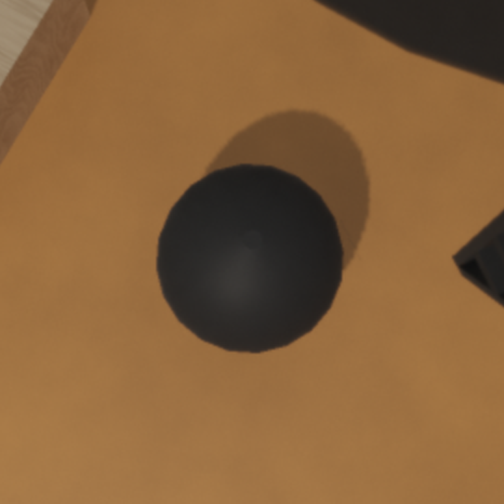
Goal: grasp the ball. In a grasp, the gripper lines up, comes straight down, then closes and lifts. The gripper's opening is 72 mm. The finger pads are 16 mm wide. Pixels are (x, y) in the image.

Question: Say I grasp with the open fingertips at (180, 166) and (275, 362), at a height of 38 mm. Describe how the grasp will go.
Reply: It's held firmly, and lifts cleanly.
